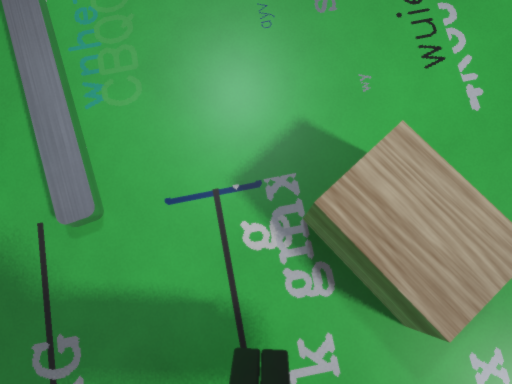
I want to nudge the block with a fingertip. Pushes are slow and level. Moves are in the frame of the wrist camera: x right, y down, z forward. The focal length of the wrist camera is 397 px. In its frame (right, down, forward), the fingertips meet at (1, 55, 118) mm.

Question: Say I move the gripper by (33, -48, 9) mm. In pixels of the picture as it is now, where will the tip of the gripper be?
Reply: (362, 215)

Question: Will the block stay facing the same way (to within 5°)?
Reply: No.

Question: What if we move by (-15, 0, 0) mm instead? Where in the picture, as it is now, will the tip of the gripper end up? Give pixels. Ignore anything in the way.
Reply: (208, 377)
